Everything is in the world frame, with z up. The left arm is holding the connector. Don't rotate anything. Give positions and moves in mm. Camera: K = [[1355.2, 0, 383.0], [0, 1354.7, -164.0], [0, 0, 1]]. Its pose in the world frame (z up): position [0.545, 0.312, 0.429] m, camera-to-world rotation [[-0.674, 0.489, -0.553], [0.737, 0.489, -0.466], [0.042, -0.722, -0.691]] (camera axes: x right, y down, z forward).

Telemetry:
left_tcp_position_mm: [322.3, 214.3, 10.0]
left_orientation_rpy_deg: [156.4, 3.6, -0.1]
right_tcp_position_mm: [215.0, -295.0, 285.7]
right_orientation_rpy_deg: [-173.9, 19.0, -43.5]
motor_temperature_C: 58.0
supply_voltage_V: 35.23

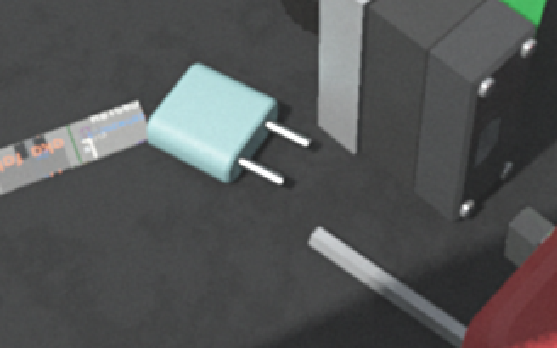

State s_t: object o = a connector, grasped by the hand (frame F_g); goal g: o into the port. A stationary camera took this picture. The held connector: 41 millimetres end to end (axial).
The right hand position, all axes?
[215.0, -295.0, 285.7]

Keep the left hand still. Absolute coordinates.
[322.3, 214.3, 10.0]
